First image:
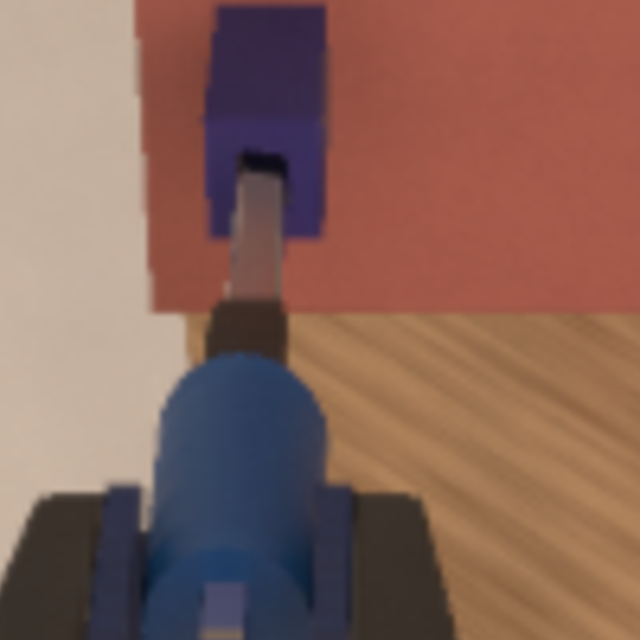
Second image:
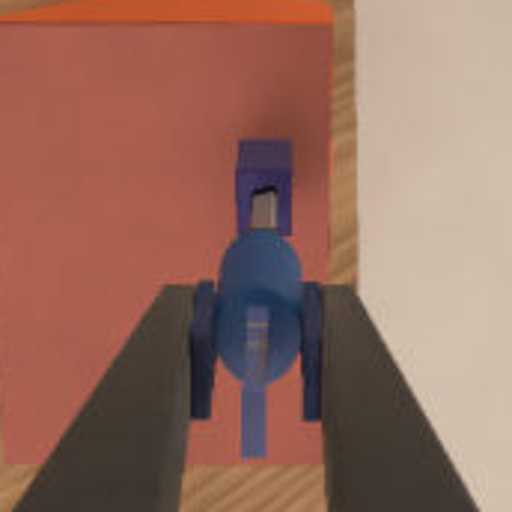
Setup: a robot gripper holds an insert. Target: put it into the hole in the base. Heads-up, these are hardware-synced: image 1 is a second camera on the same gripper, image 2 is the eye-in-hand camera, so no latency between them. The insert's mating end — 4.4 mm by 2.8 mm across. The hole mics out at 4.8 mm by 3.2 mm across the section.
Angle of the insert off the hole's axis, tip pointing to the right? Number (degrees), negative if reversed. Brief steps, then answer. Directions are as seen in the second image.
Tip at (263, 209)
50 mm back along its center line: (256, 366)
If it were straight, that would be at (256, 366)
The difference has a component of 0.0 px to the left
At about 10.46 px/mm, that's 0.0 / 10.46 = 0.0 mm
Its tail end leans asin(0.0 / 50) = 0° that way
Answer: 0
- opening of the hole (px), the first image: (263, 183)
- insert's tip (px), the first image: (262, 200)
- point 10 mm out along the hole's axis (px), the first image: (257, 268)
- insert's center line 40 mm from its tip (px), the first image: (230, 602)
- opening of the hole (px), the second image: (264, 204)
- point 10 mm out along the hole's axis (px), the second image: (262, 228)
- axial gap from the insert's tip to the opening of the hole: 2.0 mm
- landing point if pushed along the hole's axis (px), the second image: (264, 204)
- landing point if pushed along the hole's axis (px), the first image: (263, 183)
